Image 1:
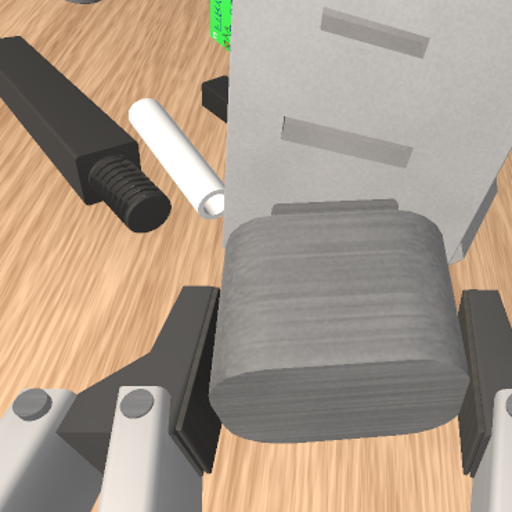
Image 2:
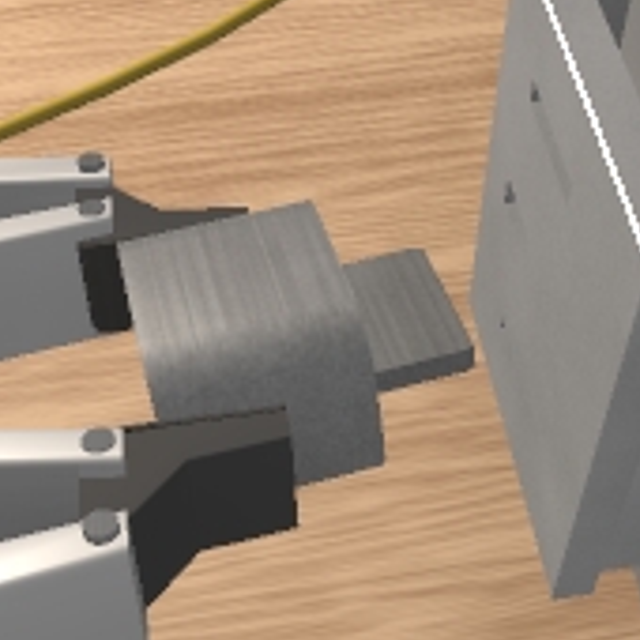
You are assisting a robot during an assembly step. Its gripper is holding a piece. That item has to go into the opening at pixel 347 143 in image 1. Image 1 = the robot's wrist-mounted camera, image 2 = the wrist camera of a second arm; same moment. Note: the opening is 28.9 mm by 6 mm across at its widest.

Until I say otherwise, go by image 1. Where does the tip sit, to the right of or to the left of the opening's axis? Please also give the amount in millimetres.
Left, 1.4 mm
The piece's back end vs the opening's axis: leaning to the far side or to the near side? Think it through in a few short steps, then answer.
If it were straight, the piece would be seen about 41° from end-on
It's seen about 45° from end-on
Its back end leans 45 - 41 = 4° to the far side, so its tip points to the near side
So: Far side
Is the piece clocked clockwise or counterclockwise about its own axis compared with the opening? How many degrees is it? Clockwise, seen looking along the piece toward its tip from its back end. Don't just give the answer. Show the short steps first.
Across its tip, its midline runs from (276, 210) to (393, 205)
Matched to the opening, that would run from (276, 199) to (391, 215)
So it's rolled about 14° counterclockwise
So: Counterclockwise, 14 deg
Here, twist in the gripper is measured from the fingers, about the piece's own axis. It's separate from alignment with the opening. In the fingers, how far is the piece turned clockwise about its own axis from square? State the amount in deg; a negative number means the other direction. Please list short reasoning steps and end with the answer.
Across its tip, its midline runs from (276, 210) to (393, 205)
Square in the fingers, that would run from (276, 210) to (393, 205)
So it's rolled about 0°
So: 0
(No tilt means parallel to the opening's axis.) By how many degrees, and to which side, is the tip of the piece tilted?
5° to the left
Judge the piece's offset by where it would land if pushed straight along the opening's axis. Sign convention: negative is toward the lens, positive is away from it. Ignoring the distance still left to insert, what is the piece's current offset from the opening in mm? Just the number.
8.8
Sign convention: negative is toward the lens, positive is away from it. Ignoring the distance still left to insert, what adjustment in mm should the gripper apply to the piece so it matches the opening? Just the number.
-8.8
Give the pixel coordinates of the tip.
(335, 207)
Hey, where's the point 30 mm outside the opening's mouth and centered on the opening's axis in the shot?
(340, 238)
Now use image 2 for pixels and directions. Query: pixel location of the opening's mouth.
(528, 260)
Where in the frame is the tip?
(448, 304)
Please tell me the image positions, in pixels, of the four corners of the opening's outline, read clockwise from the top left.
(508, 177), (555, 323), (550, 348), (504, 203)
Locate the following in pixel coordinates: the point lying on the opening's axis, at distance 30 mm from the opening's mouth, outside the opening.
(332, 284)
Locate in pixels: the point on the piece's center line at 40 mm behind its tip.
(196, 366)
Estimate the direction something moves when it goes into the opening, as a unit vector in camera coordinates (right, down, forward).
[0.99, -0.12, 0.10]
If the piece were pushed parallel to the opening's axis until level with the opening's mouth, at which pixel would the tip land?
(521, 295)
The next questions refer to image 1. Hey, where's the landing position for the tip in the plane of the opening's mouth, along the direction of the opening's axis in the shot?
(338, 174)
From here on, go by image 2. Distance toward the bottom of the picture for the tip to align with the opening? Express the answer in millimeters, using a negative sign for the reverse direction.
-5.3
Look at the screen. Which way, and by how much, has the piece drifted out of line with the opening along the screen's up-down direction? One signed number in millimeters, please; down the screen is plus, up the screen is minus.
+5.3 mm
